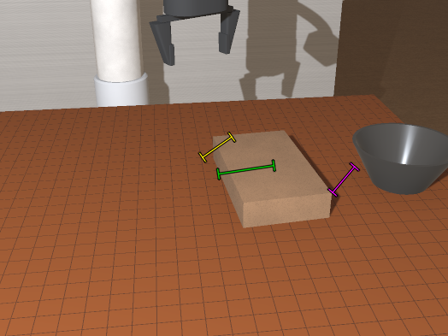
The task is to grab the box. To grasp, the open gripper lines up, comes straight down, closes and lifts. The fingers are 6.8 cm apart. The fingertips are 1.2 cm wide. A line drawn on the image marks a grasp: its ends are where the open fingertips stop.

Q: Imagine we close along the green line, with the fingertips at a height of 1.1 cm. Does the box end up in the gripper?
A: No
